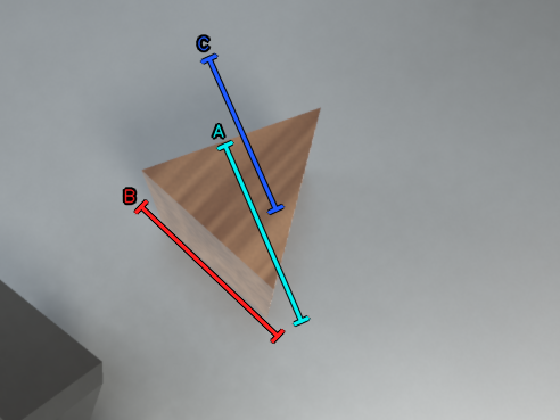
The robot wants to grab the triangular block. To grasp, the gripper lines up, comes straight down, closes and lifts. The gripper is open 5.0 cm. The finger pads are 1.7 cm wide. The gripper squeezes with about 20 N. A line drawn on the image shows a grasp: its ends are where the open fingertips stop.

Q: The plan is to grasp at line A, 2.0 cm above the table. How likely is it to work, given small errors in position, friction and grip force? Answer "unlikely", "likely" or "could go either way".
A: likely
